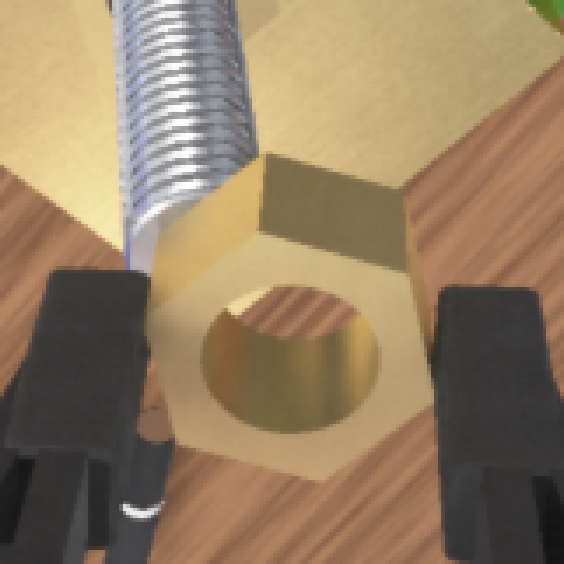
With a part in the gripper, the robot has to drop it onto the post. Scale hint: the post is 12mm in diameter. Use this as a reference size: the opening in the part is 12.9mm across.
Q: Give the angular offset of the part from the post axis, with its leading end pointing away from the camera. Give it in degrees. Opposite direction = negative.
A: 7
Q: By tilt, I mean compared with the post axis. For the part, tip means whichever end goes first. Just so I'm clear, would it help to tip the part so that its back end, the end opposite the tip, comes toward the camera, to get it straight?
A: No
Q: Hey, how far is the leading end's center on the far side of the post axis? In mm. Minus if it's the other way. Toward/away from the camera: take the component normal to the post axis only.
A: 1.5
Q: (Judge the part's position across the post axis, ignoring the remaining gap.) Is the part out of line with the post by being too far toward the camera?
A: No
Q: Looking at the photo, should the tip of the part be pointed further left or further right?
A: It should be pointed further left.
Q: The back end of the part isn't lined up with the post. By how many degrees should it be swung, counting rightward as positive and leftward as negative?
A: +9°
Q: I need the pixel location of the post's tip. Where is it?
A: (199, 252)
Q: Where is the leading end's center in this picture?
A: (295, 270)
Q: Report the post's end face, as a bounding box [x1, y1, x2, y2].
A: [125, 194, 272, 309]
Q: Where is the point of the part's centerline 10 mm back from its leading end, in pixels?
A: (290, 359)
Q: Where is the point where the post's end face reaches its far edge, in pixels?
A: (207, 307)
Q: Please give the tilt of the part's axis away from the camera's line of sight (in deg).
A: 37
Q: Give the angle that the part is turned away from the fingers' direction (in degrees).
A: 0
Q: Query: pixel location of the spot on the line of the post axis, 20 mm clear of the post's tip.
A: (220, 464)
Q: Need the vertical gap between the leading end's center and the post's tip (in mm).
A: 2.2
